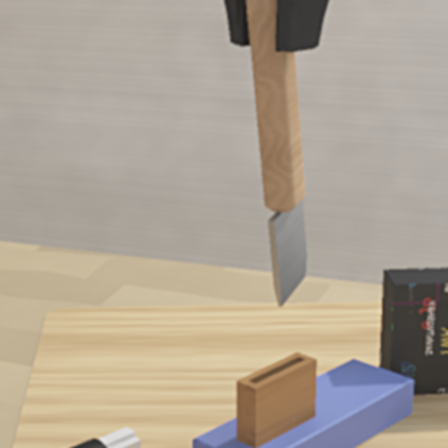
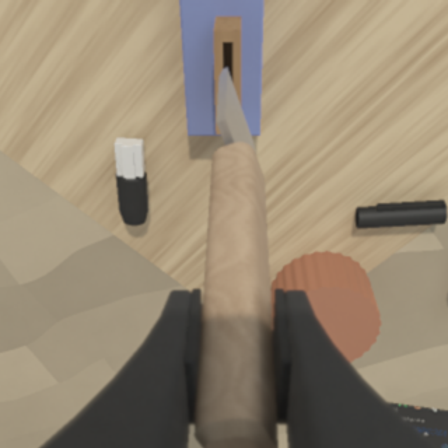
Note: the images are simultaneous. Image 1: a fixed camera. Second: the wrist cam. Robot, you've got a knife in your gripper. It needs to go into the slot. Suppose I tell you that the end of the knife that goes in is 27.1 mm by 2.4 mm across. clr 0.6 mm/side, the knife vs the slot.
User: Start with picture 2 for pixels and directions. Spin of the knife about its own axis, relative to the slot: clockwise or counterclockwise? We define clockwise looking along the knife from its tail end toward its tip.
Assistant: Counterclockwise

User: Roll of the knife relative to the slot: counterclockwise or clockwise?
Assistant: Counterclockwise

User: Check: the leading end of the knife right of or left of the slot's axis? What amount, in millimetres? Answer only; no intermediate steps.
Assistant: Right, 3.7 mm

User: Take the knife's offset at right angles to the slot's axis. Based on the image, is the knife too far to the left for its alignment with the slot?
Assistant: No

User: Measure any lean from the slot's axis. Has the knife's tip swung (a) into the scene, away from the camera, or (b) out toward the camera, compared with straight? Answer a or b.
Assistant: b

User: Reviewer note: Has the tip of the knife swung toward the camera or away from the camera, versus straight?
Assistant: The tip has swung 7.5° toward the camera.

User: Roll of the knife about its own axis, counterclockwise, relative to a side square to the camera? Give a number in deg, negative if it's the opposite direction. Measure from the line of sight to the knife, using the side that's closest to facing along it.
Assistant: 19.4

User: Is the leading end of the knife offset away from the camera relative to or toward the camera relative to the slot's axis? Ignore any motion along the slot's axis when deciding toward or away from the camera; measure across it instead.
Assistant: Toward

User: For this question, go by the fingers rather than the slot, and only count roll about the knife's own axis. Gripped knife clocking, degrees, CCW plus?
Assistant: +19.3°

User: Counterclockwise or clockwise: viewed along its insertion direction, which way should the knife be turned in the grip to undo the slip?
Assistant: It should be turned clockwise in the grip.
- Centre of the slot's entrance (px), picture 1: x=277, y=369
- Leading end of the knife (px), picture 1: x=292, y=291
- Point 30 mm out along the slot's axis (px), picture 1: x=278, y=293
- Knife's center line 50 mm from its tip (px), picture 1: x=281, y=160
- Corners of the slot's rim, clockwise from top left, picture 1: x=247, y=380, x=298, y=356, x=305, y=359, x=255, y=383
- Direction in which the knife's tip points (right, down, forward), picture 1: [0.12, 0.91, 0.41]
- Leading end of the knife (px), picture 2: x=239, y=107
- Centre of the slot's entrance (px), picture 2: x=228, y=86
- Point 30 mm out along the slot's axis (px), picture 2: x=226, y=116
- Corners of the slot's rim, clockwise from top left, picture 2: x=222, y=41, x=233, y=41, x=233, y=126, x=223, y=126
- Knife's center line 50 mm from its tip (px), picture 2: x=238, y=204
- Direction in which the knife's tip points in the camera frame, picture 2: [0.00, -0.75, 0.66]
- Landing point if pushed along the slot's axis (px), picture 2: x=239, y=76
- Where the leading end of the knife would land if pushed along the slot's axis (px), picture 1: x=291, y=370
